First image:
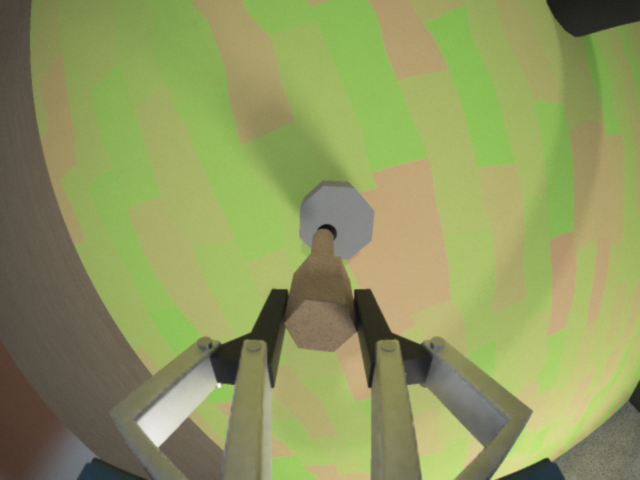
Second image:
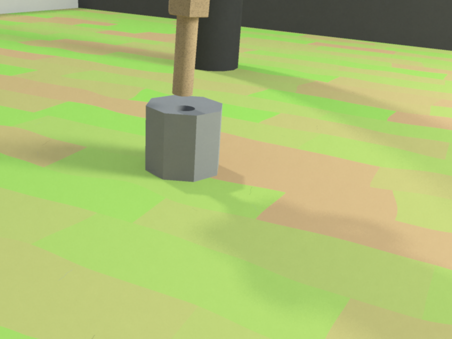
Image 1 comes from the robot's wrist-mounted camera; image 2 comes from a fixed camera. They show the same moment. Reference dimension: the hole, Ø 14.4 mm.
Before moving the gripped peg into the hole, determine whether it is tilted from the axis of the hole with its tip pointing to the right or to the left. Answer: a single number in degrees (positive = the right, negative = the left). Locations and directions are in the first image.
+1
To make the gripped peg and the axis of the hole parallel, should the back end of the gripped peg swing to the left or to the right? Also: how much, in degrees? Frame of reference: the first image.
Right, 1°
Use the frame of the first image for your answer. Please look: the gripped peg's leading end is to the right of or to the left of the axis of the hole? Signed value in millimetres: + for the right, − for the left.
-2.6
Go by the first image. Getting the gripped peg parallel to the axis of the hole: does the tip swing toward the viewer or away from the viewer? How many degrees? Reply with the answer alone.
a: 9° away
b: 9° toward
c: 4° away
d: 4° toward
c
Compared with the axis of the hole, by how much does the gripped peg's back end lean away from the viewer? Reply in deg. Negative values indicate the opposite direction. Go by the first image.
+4
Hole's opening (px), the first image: (326, 234)
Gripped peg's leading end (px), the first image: (323, 238)
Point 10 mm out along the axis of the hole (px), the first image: (327, 238)
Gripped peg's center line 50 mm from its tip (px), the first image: (322, 275)
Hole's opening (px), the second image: (184, 108)
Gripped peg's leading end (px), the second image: (182, 93)
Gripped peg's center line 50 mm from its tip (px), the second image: (187, 16)
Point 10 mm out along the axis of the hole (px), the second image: (185, 93)
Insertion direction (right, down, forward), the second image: [-0.06, 0.93, 0.37]
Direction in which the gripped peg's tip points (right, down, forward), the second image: [-0.10, 0.90, 0.42]
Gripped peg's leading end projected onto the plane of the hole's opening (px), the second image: (181, 108)
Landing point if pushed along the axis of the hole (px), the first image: (323, 234)
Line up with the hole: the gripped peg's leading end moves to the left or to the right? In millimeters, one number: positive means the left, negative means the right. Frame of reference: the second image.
-1.8
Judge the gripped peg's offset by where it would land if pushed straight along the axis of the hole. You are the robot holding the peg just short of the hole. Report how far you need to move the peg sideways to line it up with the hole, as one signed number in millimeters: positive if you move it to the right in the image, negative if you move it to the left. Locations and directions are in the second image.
+1.8 mm
